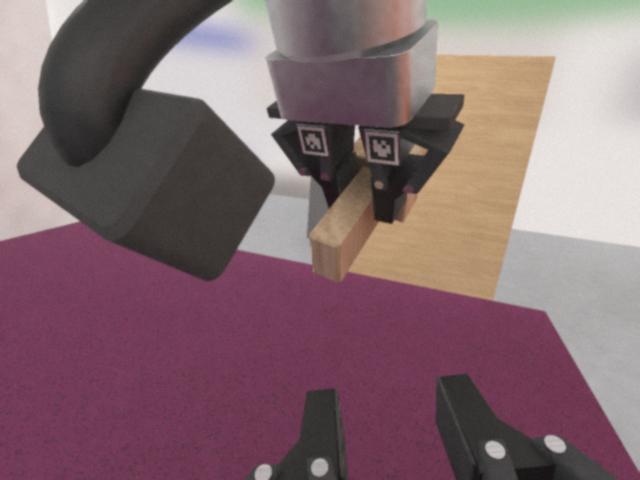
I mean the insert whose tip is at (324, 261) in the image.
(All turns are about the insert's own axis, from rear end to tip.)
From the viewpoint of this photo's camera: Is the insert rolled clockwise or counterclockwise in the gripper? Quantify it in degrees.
Clockwise, 8°

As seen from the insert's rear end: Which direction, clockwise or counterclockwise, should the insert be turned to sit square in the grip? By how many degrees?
Clockwise, 8°

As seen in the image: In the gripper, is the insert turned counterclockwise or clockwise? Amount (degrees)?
Clockwise, 8°

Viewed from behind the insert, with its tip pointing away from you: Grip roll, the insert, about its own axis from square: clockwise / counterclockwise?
Counterclockwise

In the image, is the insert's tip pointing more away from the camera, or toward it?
Toward
